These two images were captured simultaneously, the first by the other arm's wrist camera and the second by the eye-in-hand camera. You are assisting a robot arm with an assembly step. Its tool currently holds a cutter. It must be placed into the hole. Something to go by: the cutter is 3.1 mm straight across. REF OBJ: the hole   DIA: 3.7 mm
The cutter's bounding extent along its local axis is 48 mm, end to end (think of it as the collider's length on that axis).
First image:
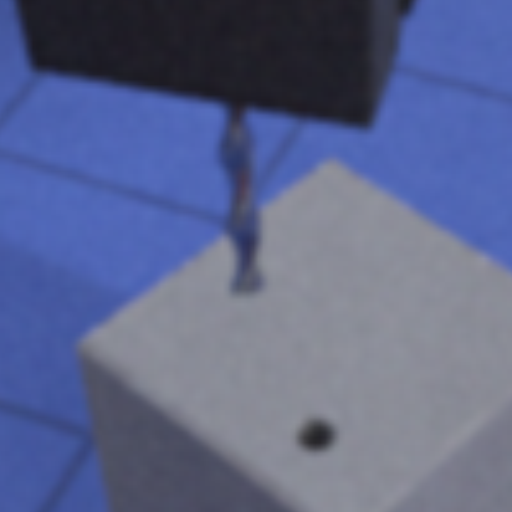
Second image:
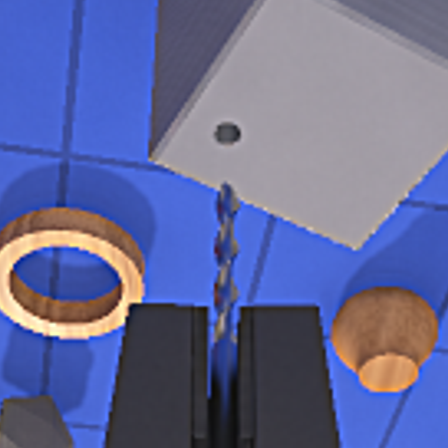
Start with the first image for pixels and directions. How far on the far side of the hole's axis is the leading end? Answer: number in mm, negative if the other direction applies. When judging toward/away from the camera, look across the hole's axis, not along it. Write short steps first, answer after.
The first image: leading end at [246, 288], hole at [315, 433]
The second image: leading end at [228, 191], hole at [227, 134]
Let g be the gap along the axis, d the offset away from the first image's camera, and s the offset to the right in the first image
s ≈ -5.5 mm
In the first image it looks 12.5 mm out along the axis: 0.61 g + 0.79 d + 0.02 s = 12.5
In the second image it looks 7.1 mm out along the axis: 0.64 g - 0.22 d + 0.74 s = 7.1
Solving: g = 18.1 mm, d = 2.0 mm
=> 2.0
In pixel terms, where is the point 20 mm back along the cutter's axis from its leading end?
[233, 108]
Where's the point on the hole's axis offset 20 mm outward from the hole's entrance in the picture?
[312, 286]
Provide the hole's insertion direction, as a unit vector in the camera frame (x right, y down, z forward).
[-0.03, 0.63, 0.78]
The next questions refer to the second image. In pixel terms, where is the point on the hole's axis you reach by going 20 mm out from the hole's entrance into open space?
[226, 234]
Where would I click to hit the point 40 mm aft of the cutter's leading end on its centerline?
[222, 439]
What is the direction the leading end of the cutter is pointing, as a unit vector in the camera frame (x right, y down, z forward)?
[0.00, -0.79, 0.61]
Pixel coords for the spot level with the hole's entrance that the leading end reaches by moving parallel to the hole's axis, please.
[228, 101]
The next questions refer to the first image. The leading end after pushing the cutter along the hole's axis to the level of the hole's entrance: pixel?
[256, 421]
